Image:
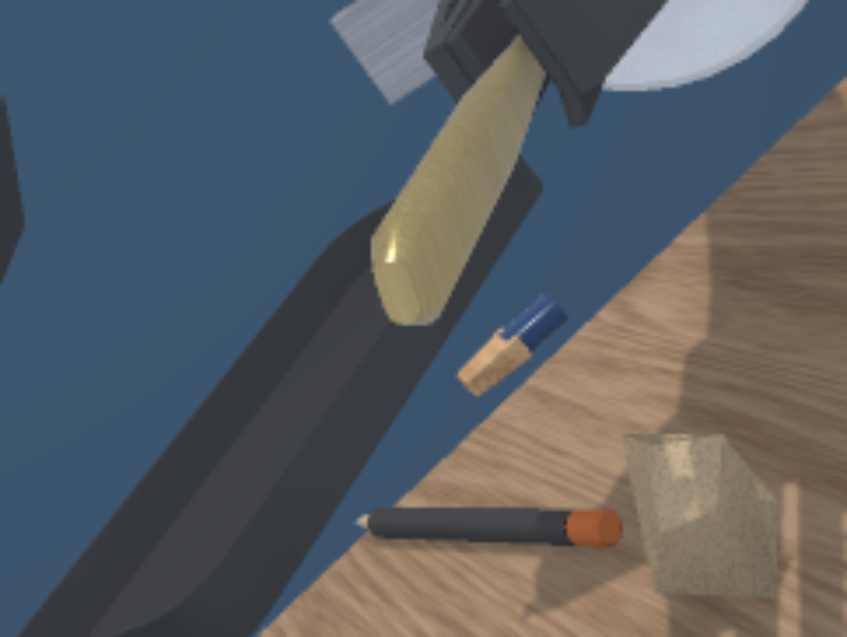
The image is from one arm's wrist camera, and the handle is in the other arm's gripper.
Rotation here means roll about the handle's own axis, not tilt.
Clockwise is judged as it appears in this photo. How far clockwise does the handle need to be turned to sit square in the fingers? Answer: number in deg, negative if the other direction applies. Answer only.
-18
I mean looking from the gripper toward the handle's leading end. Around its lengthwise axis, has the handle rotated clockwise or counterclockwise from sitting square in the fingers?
counterclockwise
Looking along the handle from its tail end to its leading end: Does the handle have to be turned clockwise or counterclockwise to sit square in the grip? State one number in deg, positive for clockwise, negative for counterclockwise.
+18
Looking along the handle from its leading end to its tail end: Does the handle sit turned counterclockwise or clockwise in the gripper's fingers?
clockwise
